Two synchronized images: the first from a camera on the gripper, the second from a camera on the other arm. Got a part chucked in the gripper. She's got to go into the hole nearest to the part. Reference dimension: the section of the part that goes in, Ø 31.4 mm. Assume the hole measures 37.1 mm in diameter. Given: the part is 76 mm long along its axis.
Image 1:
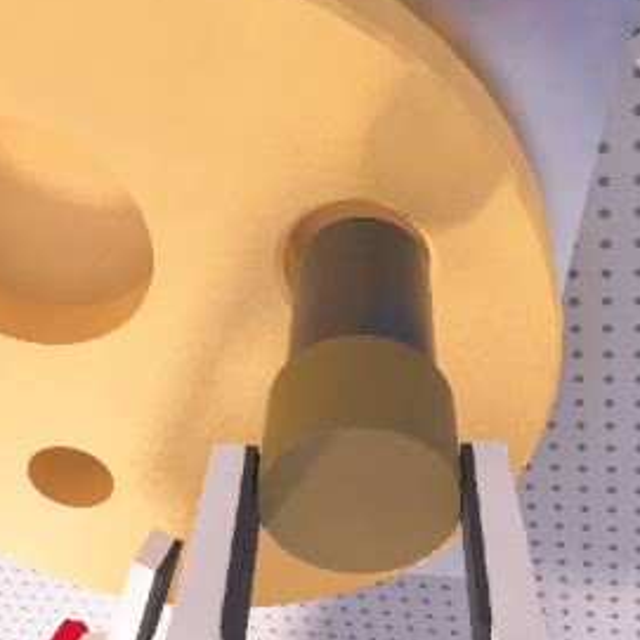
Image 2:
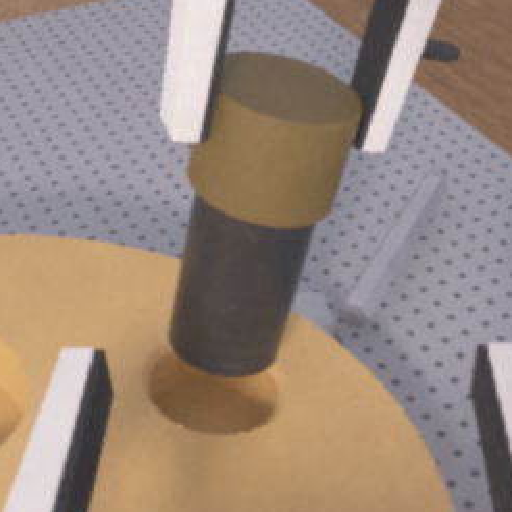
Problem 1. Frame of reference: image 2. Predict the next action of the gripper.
Swing the part's back end 2° to the left, pivoting on its leading end. Move the part 6 mm toward the viewer. Then guide it straight in.

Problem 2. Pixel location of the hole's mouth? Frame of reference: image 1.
[356, 271]

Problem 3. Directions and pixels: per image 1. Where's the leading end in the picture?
[363, 277]

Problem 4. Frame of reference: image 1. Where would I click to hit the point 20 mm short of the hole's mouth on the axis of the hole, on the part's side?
[351, 318]

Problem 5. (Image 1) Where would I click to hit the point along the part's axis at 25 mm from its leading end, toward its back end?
[362, 338]

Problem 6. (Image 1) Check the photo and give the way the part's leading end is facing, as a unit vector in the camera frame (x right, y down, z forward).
[-0.02, -0.67, 0.74]

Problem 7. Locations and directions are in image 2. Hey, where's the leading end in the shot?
[223, 339]

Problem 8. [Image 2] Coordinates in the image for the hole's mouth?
[215, 382]

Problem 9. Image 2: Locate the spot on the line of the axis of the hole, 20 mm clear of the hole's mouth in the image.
[225, 328]

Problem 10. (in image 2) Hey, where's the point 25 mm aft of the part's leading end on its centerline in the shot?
[241, 267]

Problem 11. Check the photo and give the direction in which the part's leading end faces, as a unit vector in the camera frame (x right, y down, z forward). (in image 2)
[-0.25, 0.75, 0.61]

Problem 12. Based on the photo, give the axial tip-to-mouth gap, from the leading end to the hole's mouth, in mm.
11

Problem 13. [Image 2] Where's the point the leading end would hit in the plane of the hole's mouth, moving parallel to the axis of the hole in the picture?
[218, 368]

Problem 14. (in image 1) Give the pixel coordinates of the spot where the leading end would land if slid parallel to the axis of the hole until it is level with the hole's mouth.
[365, 252]
